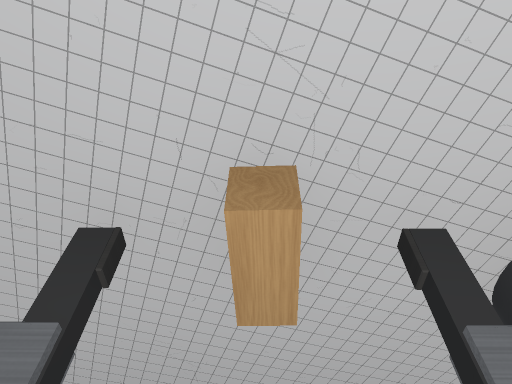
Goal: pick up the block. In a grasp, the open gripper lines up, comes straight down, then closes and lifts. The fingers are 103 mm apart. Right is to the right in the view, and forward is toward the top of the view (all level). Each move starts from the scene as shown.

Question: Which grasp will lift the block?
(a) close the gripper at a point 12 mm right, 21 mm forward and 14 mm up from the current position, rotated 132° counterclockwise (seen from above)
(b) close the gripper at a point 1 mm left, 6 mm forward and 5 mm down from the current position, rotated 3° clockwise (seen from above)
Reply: (b)

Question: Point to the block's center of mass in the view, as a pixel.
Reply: [265, 250]
